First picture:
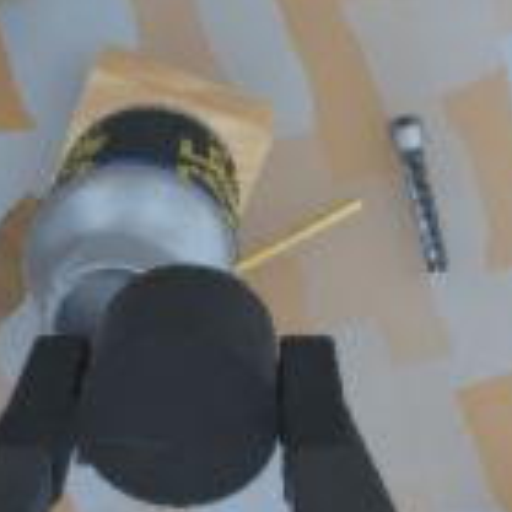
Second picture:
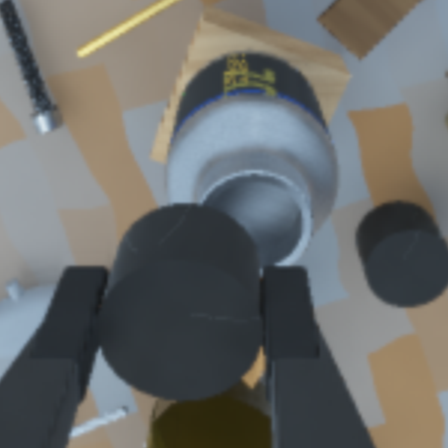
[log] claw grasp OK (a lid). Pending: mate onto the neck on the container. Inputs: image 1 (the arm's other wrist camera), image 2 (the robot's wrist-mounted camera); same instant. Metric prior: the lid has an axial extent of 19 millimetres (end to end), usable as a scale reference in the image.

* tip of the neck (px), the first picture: [113, 330]
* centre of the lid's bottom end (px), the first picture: [187, 341]
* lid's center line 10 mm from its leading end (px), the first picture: [182, 381]
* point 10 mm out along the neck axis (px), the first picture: [104, 366]
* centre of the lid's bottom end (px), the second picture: [187, 266]
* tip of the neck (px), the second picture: [254, 226]
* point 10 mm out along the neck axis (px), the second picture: [255, 253]
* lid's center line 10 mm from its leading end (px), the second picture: [183, 298]
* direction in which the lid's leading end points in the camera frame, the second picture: [0.00, -0.28, 0.96]
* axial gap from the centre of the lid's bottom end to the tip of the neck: 9 mm
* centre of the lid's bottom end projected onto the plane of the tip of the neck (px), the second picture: [190, 242]
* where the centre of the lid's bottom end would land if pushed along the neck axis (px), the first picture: [190, 311]

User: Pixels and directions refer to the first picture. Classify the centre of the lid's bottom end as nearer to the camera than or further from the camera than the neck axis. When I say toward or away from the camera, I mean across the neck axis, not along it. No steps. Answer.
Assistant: nearer

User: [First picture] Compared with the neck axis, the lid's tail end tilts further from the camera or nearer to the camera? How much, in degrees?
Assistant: 0.1 deg nearer

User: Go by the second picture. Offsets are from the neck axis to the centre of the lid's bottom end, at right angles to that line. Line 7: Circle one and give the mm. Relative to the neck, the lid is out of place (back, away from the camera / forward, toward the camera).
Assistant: Back, away from the camera, 4 mm
